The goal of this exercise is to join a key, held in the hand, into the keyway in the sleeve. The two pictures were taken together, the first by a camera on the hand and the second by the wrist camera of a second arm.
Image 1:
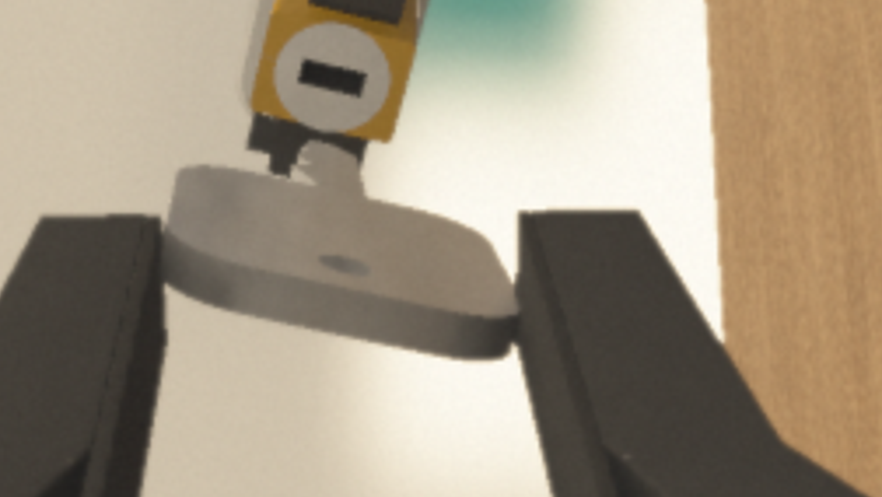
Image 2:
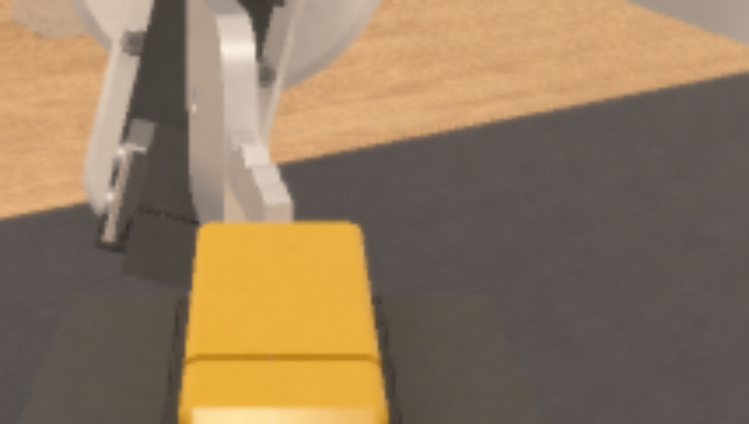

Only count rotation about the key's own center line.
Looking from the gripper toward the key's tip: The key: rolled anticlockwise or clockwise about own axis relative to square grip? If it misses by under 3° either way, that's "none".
clockwise

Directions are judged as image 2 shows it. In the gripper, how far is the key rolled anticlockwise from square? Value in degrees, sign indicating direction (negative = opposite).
14.2

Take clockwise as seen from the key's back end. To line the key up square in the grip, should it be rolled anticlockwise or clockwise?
anticlockwise

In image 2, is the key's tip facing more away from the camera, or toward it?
toward
